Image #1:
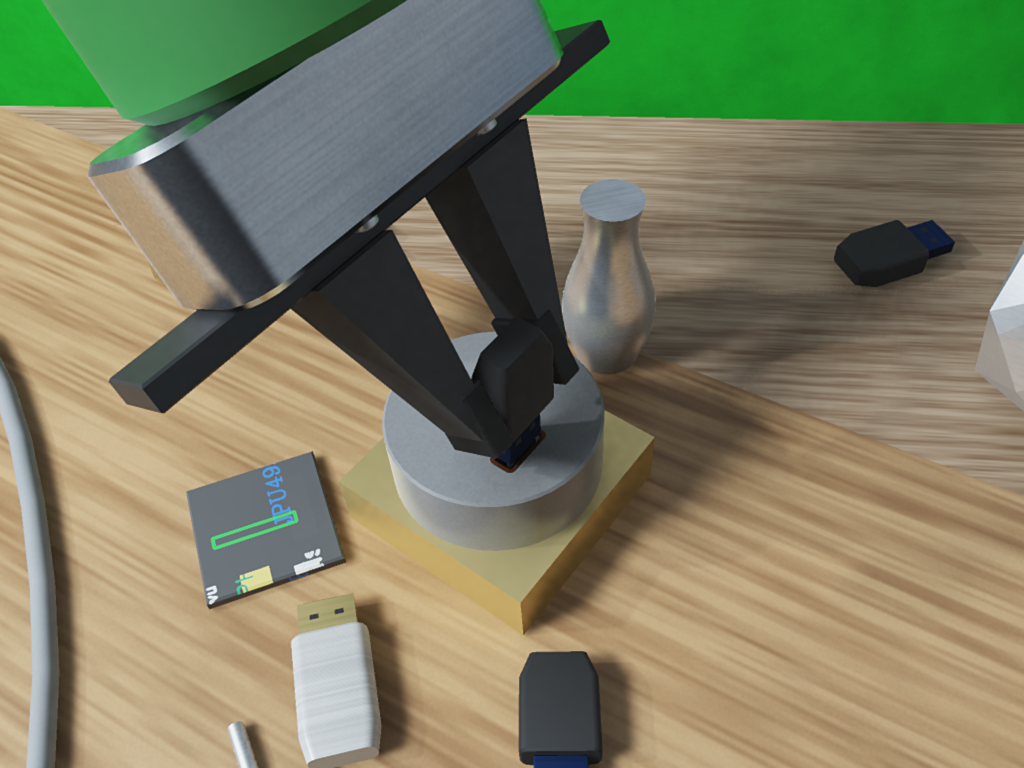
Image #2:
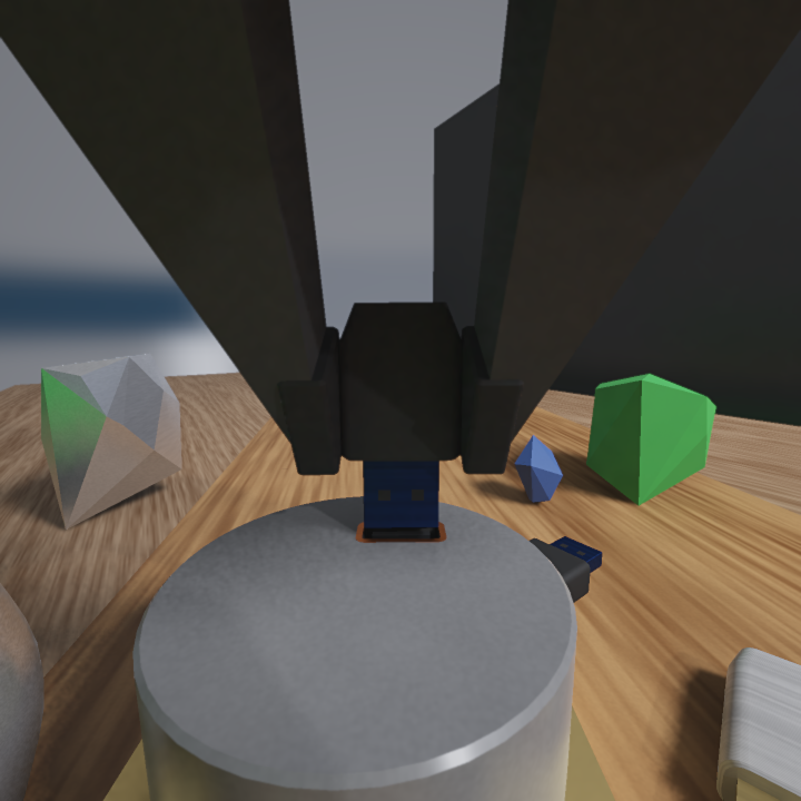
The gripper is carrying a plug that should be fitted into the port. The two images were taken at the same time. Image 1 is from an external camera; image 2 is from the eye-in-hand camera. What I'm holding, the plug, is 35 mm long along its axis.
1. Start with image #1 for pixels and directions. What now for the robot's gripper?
It's lined up and straight, so slide it straight in.
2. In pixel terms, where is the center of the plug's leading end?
[518, 444]
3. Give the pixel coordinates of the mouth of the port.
[518, 447]
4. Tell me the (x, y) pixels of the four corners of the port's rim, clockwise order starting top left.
[525, 424], [542, 434], [510, 470], [493, 459]
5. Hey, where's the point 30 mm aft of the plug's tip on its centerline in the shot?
[512, 359]
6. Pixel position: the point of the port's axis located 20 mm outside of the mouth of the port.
[514, 393]
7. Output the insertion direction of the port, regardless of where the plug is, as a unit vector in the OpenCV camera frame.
[0.05, 0.64, 0.77]
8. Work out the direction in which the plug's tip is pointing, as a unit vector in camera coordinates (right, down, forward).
[0.05, 0.64, 0.77]
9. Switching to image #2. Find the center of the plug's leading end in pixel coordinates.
[401, 522]
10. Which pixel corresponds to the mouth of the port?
[401, 531]
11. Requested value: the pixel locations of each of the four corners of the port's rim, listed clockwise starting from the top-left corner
[364, 524], [437, 524], [440, 538], [361, 539]
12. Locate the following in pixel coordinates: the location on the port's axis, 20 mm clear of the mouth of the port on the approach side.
[400, 412]
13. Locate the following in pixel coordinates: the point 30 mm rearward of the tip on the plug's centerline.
[400, 339]
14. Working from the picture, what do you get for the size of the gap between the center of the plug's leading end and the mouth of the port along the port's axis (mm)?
1 mm
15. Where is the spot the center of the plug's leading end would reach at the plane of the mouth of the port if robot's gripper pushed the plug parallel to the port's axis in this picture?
[401, 530]
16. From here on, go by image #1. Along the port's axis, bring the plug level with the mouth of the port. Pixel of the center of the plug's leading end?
[519, 447]
